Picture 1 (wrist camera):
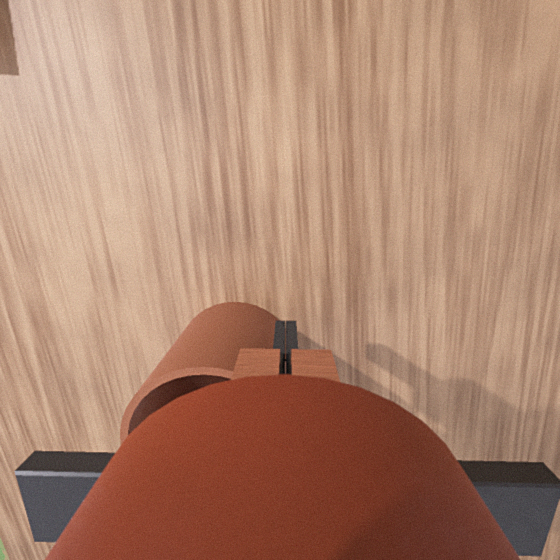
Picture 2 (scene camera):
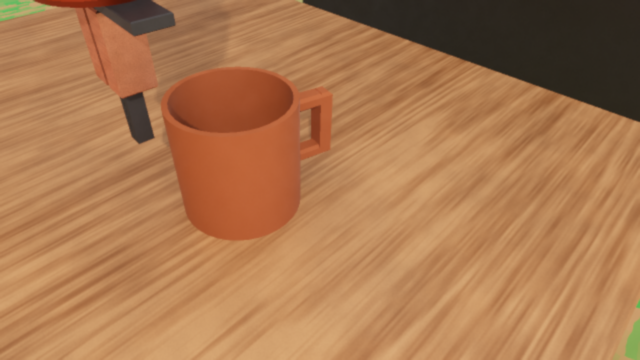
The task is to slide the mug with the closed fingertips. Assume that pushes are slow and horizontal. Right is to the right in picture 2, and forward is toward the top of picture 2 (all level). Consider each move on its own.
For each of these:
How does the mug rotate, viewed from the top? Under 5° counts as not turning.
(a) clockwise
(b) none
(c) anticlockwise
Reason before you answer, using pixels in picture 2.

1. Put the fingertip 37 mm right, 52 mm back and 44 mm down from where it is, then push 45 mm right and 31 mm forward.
Center of mass: (247, 157)
Path: (198, 252) to (279, 215)
Looking along the push, its line passes 36 mm right of the center of mass.
Pushing on the right turns it counterclockwise.
Answer: c

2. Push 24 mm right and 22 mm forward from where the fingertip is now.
Center of mass: (247, 157)
Path: (143, 137) to (191, 118)
Looking along the push, its line passes 34 mm left of the center of mass.
Pushing on the left turns it clockwise.
Answer: a

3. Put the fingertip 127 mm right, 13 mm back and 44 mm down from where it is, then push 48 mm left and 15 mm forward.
Center of mass: (247, 157)
Path: (349, 208) to (277, 191)
The line of the push goes through the center of mass.
That leaves almost no lever to turn it.
Answer: b
